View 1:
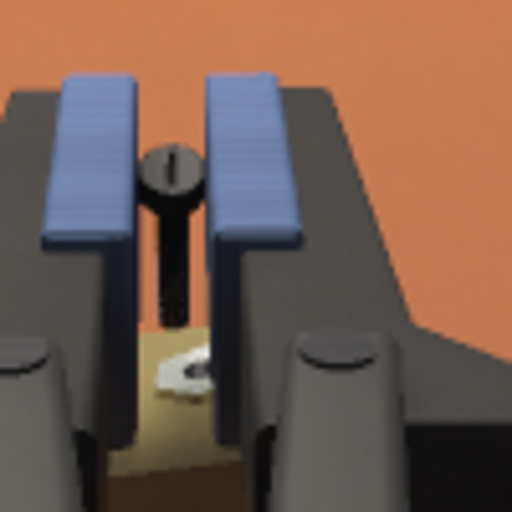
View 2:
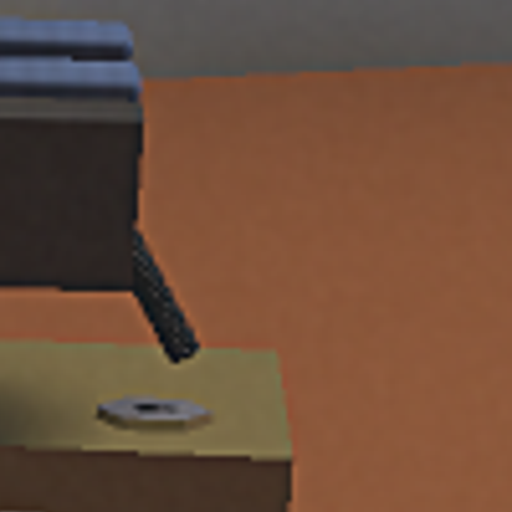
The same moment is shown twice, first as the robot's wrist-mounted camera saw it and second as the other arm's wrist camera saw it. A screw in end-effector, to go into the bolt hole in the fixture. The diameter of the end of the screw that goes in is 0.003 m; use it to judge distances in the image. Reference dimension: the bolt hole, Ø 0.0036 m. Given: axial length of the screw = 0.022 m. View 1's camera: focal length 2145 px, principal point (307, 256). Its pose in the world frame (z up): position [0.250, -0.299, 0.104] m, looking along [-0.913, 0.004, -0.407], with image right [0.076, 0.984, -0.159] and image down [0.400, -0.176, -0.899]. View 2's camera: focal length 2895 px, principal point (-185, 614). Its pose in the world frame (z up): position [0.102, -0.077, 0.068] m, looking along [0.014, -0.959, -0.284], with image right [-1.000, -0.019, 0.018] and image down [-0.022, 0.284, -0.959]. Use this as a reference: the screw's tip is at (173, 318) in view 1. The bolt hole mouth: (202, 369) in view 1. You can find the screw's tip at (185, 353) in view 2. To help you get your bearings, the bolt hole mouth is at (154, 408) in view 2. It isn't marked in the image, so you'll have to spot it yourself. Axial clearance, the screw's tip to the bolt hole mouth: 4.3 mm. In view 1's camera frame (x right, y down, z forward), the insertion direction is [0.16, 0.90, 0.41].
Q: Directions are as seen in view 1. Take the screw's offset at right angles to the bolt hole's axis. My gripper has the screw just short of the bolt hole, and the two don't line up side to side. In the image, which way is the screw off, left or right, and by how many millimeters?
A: Left, 2 mm
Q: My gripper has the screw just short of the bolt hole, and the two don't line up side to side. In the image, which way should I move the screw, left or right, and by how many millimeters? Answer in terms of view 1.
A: Right, 2 mm
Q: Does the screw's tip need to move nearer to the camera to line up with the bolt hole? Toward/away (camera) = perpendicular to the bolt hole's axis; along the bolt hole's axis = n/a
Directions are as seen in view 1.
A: Yes
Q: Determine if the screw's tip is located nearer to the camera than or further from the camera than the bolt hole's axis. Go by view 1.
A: Further
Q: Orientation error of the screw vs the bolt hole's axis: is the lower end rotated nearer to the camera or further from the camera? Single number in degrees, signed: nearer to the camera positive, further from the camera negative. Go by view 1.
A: -31
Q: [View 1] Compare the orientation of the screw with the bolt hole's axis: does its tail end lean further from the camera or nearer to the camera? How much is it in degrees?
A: Nearer, 31°
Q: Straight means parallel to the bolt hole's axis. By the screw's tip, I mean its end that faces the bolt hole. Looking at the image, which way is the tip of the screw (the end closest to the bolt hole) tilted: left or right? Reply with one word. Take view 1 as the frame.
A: left
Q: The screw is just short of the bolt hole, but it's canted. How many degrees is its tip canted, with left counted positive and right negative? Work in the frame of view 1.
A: +6°
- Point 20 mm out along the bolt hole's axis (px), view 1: (160, 164)
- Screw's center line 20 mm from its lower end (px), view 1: (172, 181)
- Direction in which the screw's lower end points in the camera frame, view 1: [-0.04, 0.59, 0.81]
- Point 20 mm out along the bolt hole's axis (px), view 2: (167, 163)
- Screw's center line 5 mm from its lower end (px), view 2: (158, 303)
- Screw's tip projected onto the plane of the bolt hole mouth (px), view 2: (182, 404)
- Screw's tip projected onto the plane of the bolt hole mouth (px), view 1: (182, 360)
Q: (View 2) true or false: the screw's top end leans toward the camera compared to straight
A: true
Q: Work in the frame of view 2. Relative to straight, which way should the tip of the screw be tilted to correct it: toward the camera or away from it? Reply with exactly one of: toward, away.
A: toward
